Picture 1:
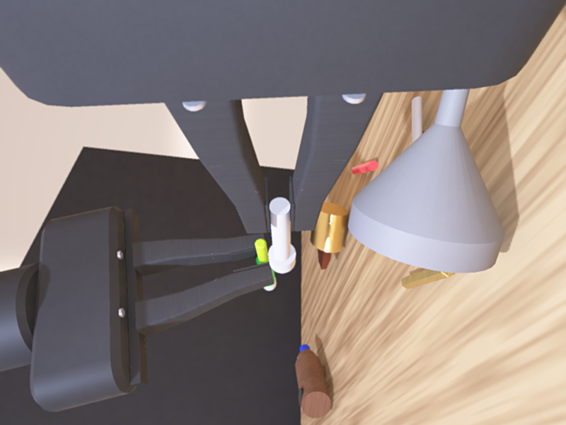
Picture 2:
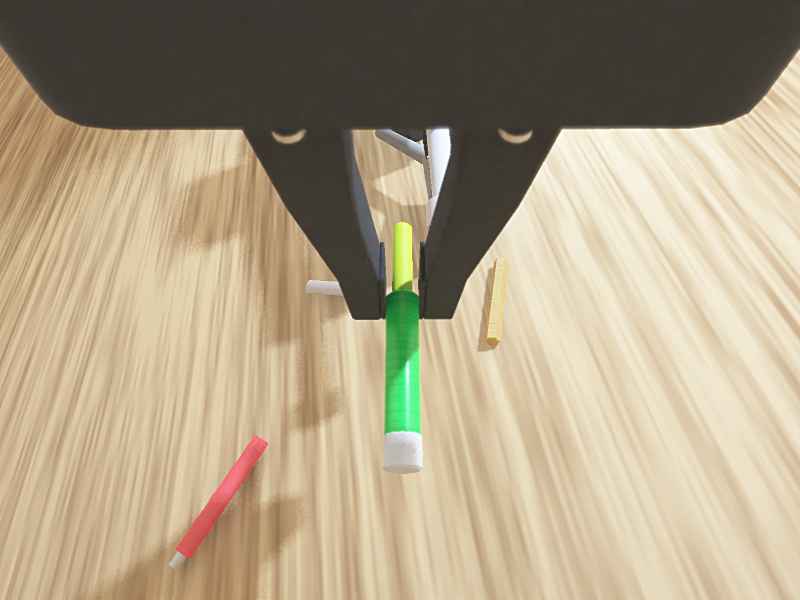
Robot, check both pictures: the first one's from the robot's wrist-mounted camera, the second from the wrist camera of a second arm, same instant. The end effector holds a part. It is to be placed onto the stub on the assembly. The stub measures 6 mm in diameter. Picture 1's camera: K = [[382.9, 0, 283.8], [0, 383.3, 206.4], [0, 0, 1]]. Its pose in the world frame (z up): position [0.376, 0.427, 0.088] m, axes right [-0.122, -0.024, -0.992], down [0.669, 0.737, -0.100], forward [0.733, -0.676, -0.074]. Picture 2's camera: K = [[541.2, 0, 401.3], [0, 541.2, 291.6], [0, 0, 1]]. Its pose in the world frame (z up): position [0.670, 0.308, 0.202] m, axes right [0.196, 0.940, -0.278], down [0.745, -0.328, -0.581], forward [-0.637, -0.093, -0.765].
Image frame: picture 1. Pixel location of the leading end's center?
[282, 260]
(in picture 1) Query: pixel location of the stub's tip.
[260, 243]
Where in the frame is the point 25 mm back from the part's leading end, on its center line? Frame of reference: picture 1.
[281, 239]
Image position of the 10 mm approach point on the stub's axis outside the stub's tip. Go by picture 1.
[258, 235]
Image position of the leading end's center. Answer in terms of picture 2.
[447, 227]
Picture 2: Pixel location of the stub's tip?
[402, 226]
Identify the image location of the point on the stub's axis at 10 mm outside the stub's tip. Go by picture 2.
[402, 201]
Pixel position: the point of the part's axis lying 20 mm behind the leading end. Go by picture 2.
[442, 182]
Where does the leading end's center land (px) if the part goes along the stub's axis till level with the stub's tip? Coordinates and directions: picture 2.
[448, 242]
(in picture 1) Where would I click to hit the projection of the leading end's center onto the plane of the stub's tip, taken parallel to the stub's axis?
[282, 264]
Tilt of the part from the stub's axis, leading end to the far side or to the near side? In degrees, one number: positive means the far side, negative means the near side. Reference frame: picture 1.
-2
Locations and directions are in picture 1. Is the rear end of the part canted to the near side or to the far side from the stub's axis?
far side
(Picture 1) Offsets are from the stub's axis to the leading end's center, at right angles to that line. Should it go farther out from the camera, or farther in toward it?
Farther out from the camera, 14.6 mm.
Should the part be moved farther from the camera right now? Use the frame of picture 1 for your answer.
Yes
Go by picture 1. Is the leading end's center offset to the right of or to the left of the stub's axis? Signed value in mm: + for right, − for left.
10.1
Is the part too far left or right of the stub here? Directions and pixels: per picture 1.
right
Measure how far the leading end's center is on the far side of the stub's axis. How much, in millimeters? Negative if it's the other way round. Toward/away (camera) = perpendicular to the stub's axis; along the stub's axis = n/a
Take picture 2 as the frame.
9.9
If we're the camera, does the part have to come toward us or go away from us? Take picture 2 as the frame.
toward us
